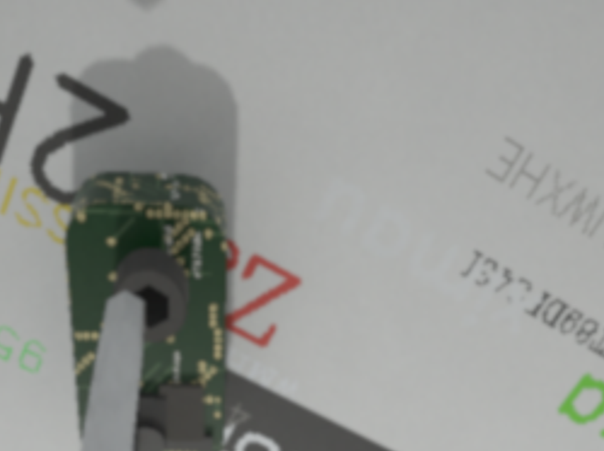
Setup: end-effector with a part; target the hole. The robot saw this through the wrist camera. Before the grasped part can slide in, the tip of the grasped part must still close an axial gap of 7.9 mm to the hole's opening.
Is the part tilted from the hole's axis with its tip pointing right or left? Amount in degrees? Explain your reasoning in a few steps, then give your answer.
Tip at (126, 310)
30 mm back along its center line: (111, 415)
If it were straight, that would be at (111, 415)
The difference has a component of 0.0 px left
At about 8.79 px/mm, that's 0.0 / 8.79 = 0.0 mm
Its back end leans asin(0.0 / 30) = 0° that way
=> 0°

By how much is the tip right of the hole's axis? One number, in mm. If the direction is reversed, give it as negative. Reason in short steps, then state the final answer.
Tip at (126, 310), hole at (149, 307)
Gap along the axis ≈ 7.9 mm
Pushed straight in, it lands at (129, 287)
Its miss has a component of 22.2 px left
Scale that way ≈ 7.21 px/mm
Offset = 22.2 / 7.21 = 3.1 mm
=> -3.1

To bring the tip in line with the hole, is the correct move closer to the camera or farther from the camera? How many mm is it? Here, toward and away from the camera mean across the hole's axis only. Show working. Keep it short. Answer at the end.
Tip at (126, 310), hole at (149, 307)
Gap along the axis ≈ 7.9 mm
Pushed straight in, it lands at (129, 287)
Its miss has a component of 15.7 px closer to the camera
Scale that way ≈ 7.05 px/mm
Offset = 15.7 / 7.05 = 2.2 mm
=> farther, 2.2 mm

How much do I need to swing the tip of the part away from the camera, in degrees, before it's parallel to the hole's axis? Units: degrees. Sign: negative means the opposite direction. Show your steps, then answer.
Tip at (126, 310)
30 mm back along its center line: (111, 415)
If it were straight, that would be at (111, 415)
The difference has a component of 0.0 px farther from the camera
At about 7.95 px/mm, that's 0.0 / 7.95 = 0.0 mm
Its back end leans asin(0.0 / 30) = 0° that way
=> 0
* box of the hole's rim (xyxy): [129, 285, 169, 327]
